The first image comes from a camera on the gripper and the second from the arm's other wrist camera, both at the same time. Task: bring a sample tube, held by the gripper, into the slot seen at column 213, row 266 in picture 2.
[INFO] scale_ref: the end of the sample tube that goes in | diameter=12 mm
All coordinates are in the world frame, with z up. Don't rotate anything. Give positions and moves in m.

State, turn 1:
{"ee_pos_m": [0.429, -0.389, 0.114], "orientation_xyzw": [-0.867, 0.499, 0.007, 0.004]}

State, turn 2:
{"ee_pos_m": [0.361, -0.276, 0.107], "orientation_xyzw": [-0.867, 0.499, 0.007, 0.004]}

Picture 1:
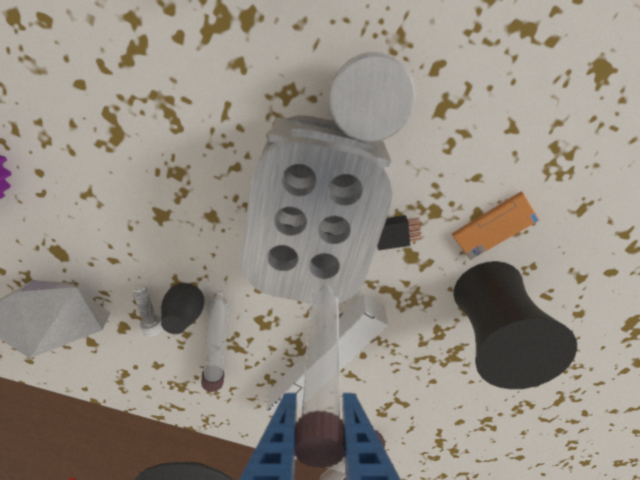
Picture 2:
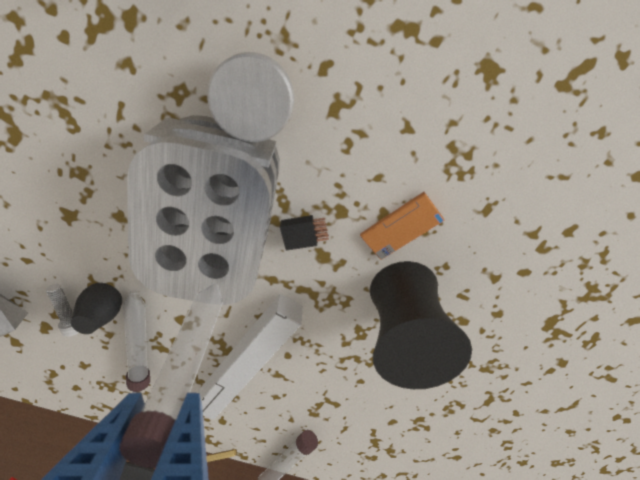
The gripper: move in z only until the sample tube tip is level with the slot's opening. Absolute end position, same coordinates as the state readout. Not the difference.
[0.361, -0.276, 0.104]
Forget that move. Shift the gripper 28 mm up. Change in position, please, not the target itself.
[0.000, 0.000, 0.028]
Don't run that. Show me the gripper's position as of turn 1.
[0.429, -0.389, 0.114]
